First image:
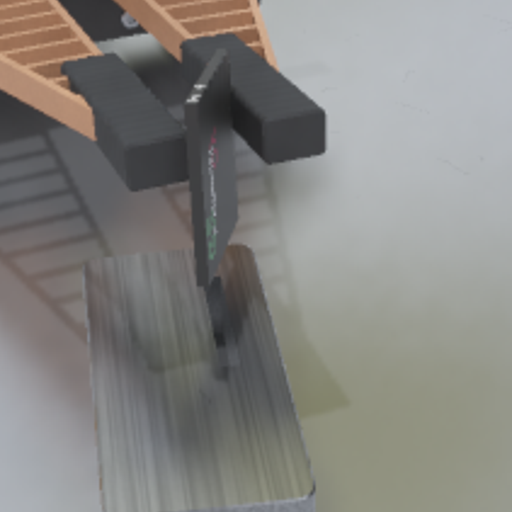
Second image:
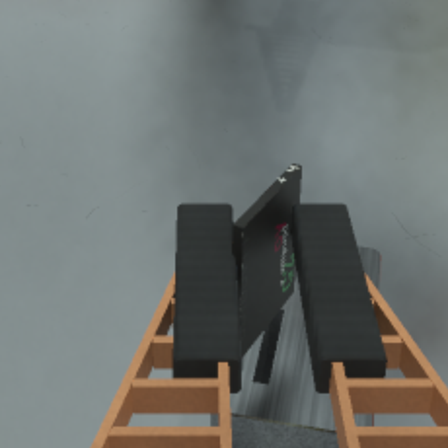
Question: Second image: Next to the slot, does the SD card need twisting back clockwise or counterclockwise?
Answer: counterclockwise
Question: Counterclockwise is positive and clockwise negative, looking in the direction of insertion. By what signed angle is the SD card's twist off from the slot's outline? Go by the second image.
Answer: -19°
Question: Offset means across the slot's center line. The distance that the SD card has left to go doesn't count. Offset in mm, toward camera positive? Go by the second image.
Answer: 6.1 mm
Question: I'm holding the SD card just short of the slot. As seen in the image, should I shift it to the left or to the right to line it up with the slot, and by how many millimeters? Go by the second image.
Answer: To the right, 1.5 mm
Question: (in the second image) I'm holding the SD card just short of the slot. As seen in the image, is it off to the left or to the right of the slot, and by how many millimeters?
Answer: To the left, 1.5 mm
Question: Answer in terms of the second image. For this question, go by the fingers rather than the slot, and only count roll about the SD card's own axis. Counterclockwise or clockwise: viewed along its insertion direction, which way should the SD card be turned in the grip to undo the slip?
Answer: It should be turned counterclockwise in the grip.
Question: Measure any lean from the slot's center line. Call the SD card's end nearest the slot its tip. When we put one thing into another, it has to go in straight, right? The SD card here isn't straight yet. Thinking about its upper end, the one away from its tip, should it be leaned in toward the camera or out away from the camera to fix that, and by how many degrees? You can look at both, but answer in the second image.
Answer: Out away from the camera, 5 degrees.
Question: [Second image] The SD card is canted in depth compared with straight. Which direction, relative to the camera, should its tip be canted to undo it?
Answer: Toward the camera
